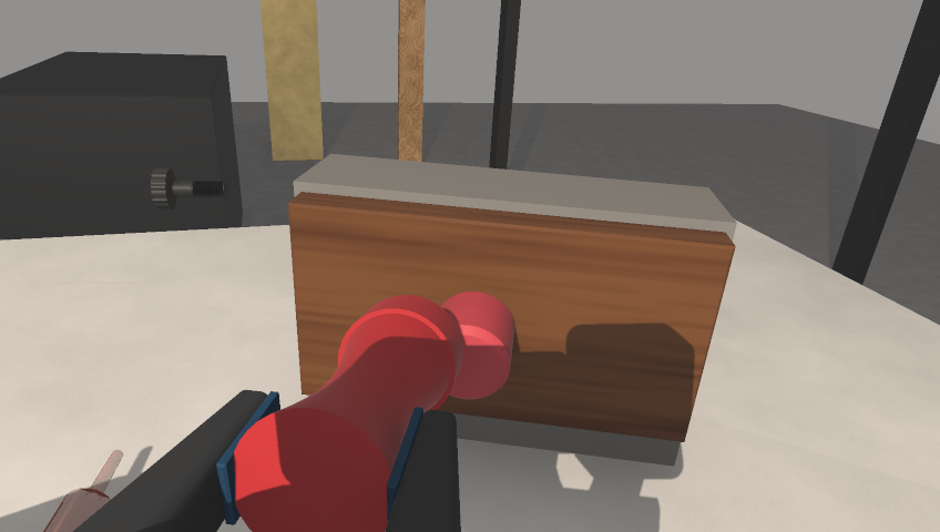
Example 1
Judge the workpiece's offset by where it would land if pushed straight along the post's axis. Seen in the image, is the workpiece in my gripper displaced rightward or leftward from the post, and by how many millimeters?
Leftward, 16.5 mm
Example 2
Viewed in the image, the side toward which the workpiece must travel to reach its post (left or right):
Right
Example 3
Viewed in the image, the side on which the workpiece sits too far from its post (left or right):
Left
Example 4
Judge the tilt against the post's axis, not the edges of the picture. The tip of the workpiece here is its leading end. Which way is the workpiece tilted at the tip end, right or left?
Right
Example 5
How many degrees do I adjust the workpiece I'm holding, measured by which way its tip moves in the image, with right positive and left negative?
-4°
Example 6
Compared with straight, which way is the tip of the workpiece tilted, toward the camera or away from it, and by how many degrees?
Away from the camera, 13°
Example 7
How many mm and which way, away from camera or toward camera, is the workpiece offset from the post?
2.9 mm toward the camera.
